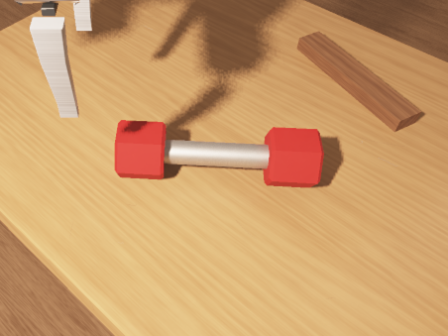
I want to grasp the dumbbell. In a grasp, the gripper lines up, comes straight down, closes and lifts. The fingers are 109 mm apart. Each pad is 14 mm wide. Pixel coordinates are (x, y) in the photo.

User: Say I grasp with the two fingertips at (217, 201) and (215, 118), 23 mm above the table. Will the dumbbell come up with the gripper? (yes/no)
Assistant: yes
